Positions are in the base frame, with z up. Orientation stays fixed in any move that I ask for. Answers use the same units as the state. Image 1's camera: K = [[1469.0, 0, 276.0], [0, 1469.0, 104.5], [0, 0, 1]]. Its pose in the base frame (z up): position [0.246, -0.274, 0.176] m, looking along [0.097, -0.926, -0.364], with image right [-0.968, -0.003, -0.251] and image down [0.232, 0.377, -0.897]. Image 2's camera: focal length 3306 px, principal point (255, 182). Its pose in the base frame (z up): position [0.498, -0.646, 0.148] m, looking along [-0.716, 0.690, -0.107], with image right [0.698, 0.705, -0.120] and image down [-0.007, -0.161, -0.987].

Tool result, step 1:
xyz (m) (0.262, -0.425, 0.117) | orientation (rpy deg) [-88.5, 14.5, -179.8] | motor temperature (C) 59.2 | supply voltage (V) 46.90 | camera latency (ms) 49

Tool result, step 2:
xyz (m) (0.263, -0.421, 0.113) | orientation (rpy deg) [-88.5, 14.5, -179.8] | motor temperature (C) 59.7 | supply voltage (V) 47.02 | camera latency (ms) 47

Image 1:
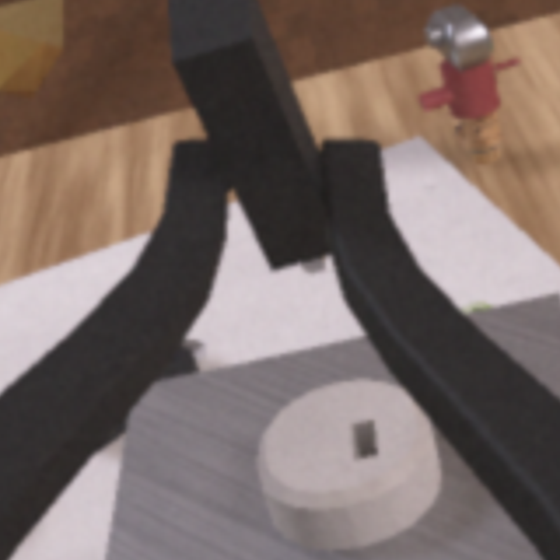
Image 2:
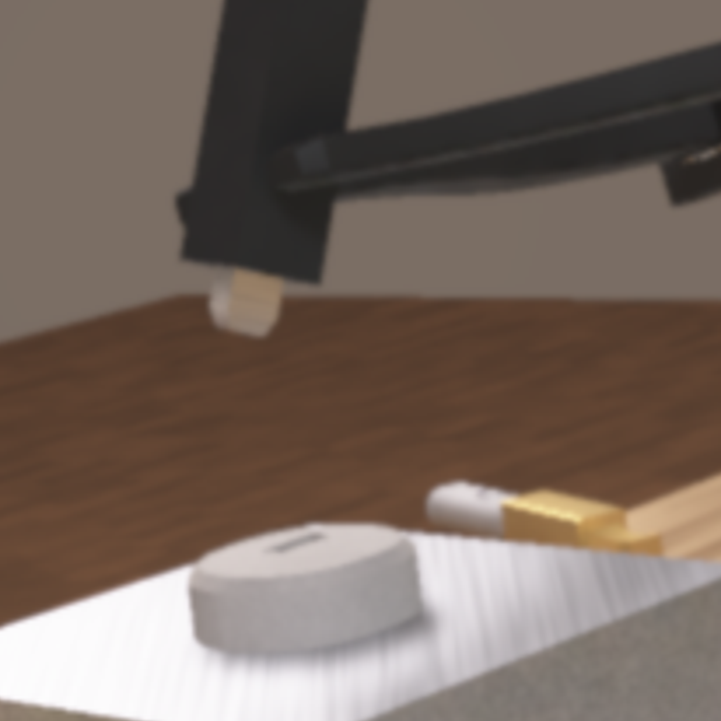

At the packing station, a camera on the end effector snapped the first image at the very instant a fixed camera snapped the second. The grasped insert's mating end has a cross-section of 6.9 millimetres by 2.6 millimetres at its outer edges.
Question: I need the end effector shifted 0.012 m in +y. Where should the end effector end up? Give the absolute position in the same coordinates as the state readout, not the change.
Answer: (0.263, -0.409, 0.113)
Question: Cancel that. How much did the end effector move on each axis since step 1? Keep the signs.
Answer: (0.001, 0.004, -0.004)
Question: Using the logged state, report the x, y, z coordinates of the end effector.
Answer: (0.263, -0.421, 0.113)
